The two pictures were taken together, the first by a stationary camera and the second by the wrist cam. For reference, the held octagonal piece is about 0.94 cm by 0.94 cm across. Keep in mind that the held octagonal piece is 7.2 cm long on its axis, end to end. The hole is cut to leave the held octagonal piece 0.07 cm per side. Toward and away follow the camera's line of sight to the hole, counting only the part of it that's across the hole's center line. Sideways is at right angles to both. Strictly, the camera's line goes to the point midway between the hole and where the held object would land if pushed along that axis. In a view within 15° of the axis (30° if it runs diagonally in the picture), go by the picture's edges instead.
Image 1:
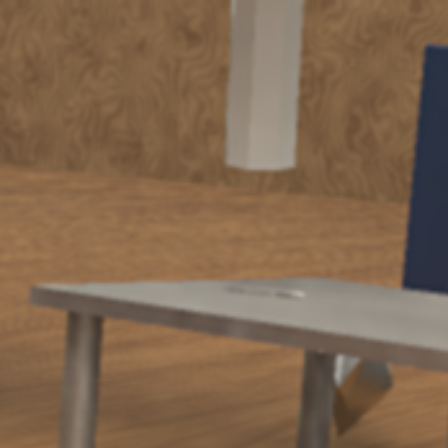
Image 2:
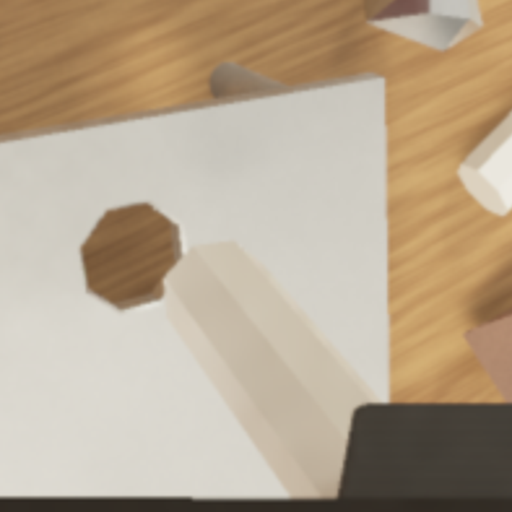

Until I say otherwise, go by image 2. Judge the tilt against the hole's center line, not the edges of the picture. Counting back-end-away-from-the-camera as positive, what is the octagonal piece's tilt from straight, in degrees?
-3 degrees
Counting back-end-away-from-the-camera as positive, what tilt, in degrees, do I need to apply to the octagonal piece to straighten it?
3 degrees
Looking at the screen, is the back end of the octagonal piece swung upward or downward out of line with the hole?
downward
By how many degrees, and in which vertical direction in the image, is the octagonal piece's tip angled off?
10° up
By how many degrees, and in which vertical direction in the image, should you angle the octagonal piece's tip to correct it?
10° down
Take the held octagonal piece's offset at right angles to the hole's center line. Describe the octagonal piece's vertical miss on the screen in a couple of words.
Too far up
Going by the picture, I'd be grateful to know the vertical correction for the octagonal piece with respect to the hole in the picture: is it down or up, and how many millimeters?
Down, 2 mm
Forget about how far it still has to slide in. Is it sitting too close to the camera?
Yes
